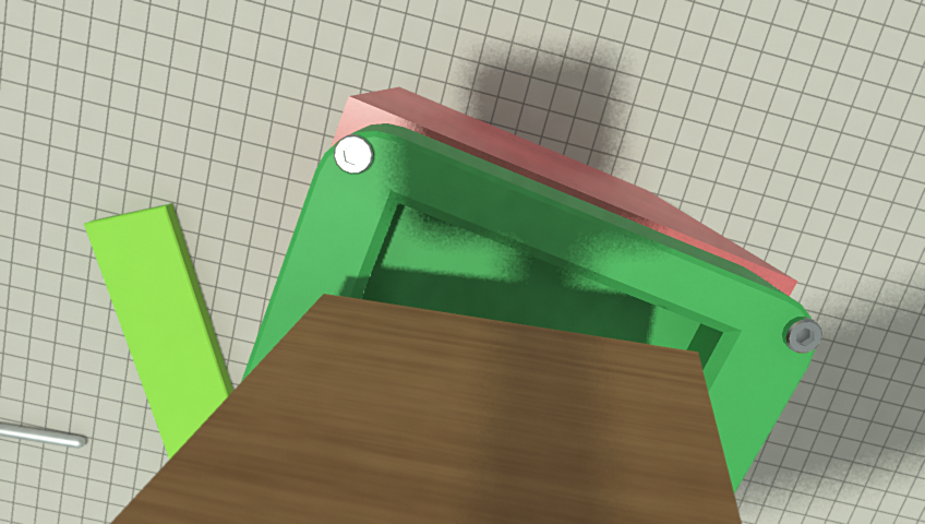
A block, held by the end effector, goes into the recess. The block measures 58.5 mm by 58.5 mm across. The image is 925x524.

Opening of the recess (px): (496, 424)
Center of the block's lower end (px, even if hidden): (487, 471)
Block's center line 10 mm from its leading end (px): (477, 511)
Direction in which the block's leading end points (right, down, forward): [0.19, -0.36, 0.91]
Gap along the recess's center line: 15.5 mm
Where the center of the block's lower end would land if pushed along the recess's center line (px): (483, 426)
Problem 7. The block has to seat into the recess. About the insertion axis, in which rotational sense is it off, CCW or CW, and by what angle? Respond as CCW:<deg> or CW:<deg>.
CCW:17
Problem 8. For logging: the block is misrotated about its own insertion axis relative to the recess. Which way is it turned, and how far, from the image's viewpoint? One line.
counterclockwise 17 degrees
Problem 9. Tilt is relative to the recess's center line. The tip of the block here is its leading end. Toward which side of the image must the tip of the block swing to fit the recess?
Left
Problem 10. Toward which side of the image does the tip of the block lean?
Right
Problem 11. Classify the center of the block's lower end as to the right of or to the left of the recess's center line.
Left
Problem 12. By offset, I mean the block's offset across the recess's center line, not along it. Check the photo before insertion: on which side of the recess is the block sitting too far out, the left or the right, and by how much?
The left, 2.5 mm
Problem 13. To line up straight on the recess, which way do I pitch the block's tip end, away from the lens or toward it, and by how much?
Away from the lens, 5°
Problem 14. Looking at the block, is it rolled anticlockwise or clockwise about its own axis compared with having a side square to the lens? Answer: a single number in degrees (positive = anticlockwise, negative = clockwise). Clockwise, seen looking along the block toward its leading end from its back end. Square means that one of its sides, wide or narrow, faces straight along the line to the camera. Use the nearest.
6
